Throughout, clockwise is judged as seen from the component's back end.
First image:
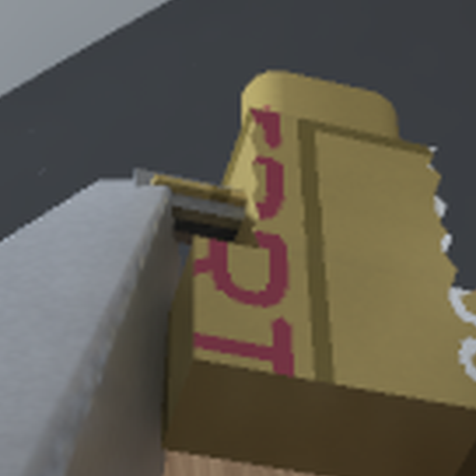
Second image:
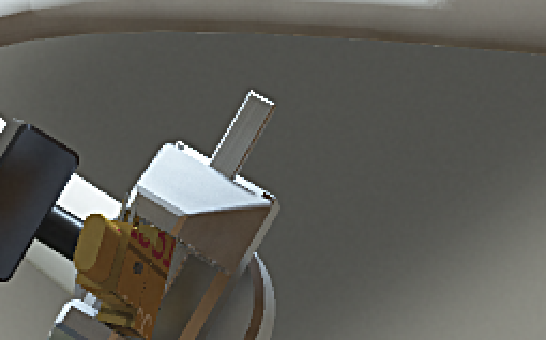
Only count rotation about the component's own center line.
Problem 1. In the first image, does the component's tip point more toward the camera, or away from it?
Away

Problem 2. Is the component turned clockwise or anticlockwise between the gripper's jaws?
Clockwise
